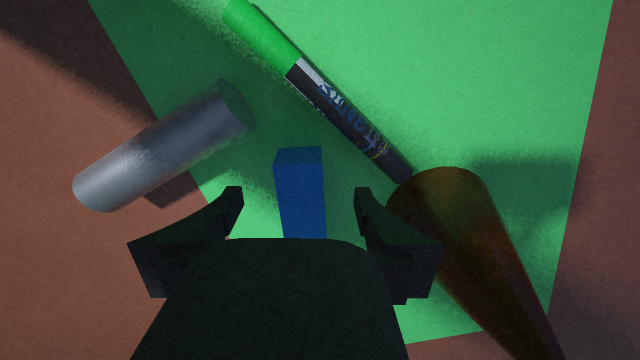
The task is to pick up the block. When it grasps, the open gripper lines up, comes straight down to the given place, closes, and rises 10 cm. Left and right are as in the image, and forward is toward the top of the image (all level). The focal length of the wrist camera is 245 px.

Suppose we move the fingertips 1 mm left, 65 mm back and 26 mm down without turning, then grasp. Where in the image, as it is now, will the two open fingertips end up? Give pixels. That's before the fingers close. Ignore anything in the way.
[262, 248] and [343, 249]

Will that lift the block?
Yes.

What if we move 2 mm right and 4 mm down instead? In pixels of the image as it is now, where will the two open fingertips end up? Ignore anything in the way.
[247, 192] and [355, 193]

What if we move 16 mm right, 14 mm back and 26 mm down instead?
[279, 194] and [370, 195]

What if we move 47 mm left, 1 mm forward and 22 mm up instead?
[138, 217] and [267, 218]

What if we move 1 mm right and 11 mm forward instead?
[242, 179] and [356, 180]

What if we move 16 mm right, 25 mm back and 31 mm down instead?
[281, 203] and [367, 203]
